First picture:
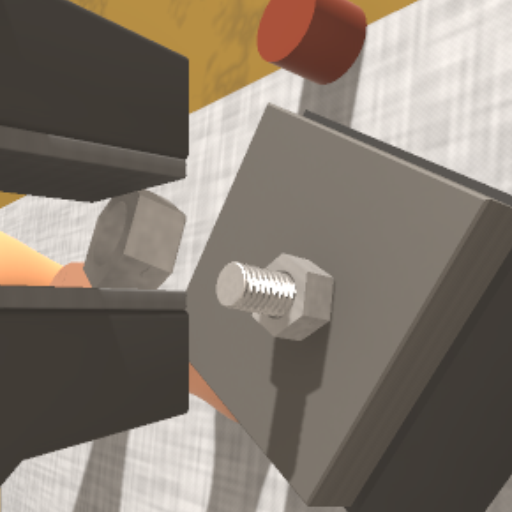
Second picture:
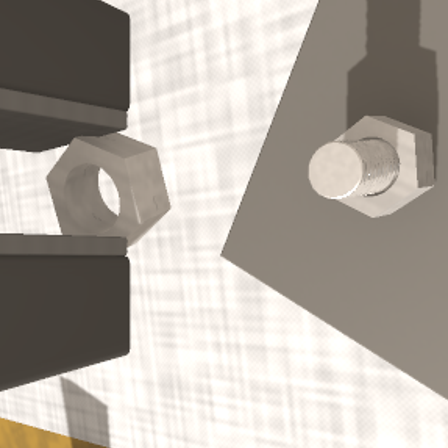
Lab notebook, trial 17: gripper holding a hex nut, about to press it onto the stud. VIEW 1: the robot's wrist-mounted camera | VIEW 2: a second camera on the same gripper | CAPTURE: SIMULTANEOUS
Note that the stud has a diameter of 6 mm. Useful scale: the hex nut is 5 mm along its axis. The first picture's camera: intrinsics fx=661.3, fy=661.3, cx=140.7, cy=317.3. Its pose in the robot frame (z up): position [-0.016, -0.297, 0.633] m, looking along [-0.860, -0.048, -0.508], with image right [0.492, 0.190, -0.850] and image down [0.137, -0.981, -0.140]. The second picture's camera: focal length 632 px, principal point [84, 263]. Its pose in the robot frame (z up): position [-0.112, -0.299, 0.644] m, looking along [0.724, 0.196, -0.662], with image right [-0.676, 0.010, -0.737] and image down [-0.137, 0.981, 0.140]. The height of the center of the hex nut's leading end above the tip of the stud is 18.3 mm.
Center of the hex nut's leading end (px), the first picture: [156, 253]
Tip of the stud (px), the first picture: [229, 284]
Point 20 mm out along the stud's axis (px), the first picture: [87, 254]
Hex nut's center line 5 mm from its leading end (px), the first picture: [110, 234]
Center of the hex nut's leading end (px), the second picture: [124, 185]
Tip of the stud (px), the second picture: [333, 170]
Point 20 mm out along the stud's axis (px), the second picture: [214, 181]
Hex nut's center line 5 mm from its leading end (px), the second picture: [91, 198]
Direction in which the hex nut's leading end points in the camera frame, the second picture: [0.64, -0.31, 0.70]
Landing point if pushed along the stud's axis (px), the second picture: [235, 176]
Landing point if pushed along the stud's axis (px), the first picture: [295, 284]
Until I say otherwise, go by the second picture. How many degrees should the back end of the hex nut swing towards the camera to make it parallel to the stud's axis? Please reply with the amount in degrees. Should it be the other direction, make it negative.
-6.0
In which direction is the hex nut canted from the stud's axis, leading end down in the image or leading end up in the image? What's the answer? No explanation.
Up
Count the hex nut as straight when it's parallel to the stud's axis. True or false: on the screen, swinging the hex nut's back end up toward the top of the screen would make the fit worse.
False
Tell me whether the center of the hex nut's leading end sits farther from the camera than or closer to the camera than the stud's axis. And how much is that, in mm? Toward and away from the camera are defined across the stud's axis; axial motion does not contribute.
Farther, 12 mm
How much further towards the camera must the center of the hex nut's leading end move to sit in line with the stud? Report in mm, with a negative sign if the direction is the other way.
12
